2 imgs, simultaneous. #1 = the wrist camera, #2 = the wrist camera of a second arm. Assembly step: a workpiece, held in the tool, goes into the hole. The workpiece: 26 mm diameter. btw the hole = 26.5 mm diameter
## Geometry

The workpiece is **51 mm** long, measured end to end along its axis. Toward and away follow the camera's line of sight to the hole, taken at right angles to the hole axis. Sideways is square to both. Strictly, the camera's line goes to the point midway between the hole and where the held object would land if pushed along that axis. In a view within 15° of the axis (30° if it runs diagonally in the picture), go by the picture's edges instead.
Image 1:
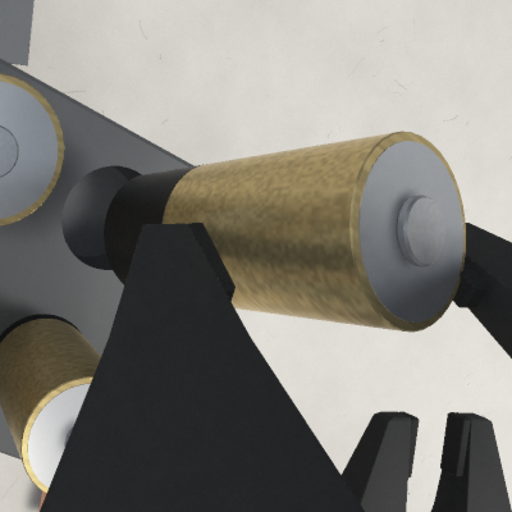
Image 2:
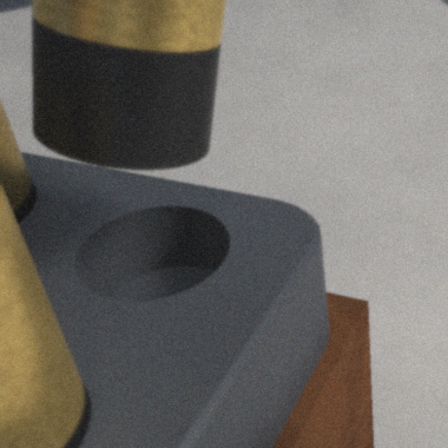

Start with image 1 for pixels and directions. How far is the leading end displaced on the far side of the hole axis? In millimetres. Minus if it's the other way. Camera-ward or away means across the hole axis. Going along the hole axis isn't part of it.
+0.1

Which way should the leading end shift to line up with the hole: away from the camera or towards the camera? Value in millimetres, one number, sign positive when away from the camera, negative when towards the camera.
-0.1

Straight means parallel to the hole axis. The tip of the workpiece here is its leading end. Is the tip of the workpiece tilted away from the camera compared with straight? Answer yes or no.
no

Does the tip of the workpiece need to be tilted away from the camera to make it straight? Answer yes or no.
yes

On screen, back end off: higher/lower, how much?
Higher, 15.6°

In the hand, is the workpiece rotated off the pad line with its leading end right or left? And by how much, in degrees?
left, 26.2°

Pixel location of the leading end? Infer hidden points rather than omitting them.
[153, 235]

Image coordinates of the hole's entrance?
[112, 218]

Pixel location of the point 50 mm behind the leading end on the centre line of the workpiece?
[415, 231]

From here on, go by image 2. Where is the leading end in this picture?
[124, 139]

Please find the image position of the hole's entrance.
[153, 250]

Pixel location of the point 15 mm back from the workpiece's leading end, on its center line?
[129, 41]

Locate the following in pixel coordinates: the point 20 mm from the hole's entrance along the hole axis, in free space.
[126, 150]

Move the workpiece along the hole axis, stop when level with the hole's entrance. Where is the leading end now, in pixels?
[154, 249]

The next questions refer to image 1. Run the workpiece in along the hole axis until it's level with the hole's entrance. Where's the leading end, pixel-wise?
[112, 218]

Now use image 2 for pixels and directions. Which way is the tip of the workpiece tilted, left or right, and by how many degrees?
Left, 16.7 degrees

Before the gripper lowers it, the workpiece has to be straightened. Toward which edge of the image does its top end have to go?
Left
